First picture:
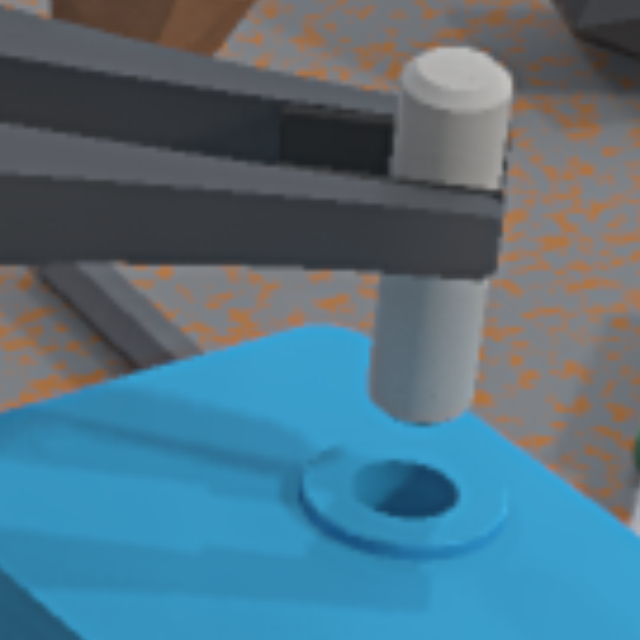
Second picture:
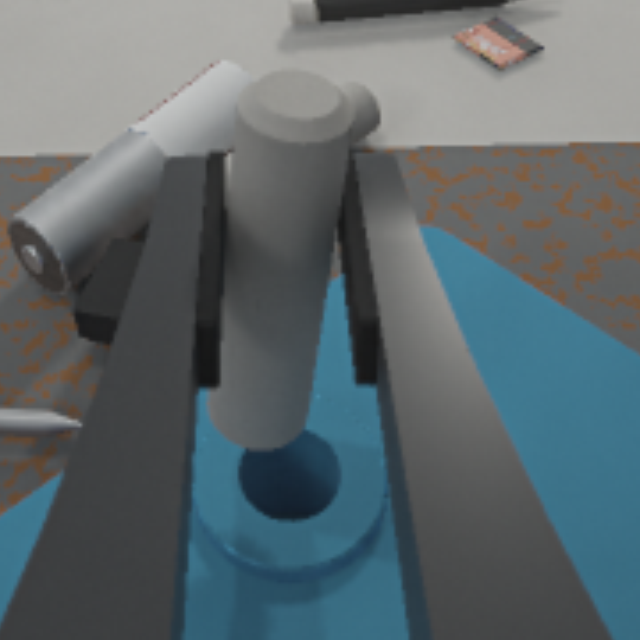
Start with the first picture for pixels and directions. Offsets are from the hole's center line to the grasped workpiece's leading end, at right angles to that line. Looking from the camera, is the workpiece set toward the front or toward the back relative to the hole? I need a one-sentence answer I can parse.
It is set toward the back.

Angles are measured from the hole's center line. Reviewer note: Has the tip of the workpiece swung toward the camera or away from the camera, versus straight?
The tip has swung 6° away from the camera.
